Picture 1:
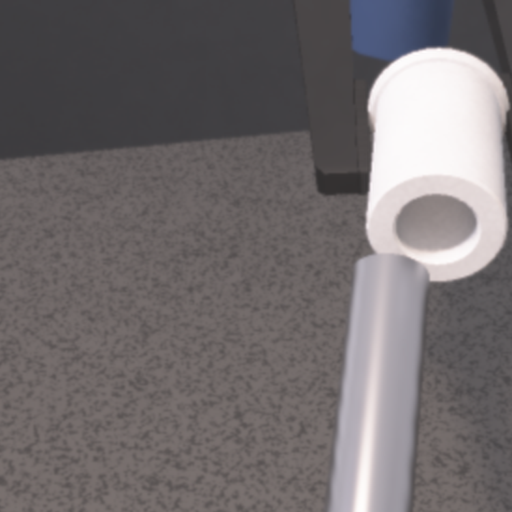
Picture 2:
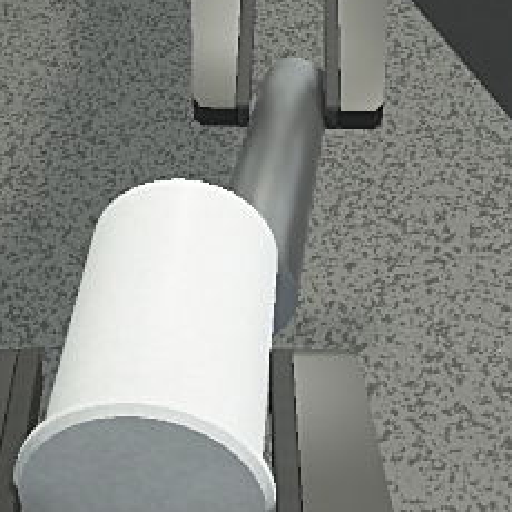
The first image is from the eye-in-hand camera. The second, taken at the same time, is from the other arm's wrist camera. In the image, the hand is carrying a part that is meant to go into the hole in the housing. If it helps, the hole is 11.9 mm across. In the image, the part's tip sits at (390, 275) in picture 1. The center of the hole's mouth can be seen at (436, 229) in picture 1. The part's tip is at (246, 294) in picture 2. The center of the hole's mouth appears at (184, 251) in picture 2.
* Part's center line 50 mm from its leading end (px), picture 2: (284, 137)
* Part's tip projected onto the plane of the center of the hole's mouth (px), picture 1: (391, 268)
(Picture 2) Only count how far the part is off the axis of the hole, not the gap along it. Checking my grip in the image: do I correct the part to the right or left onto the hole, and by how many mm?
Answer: Left, 7 mm
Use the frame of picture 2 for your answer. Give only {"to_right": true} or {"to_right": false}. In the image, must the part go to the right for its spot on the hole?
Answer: {"to_right": false}
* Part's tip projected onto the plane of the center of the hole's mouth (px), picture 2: (245, 305)
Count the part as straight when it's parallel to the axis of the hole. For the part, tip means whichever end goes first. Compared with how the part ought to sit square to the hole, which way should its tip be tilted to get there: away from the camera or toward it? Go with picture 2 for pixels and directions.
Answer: Away from the camera
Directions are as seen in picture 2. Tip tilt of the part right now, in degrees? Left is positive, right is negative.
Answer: +4°
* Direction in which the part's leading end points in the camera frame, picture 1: [0.08, -0.84, 0.54]
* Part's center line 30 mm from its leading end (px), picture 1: (372, 462)
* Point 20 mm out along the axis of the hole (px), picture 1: (435, 323)
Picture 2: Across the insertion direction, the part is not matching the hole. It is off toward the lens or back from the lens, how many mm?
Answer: Back from the lens, 7 mm.
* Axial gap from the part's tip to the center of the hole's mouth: 2 mm
